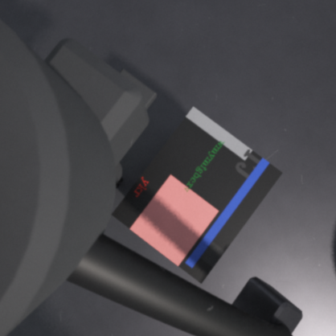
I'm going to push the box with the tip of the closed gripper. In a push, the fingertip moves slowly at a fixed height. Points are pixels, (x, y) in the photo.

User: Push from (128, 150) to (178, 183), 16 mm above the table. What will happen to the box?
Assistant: It slides along with almost no turn.
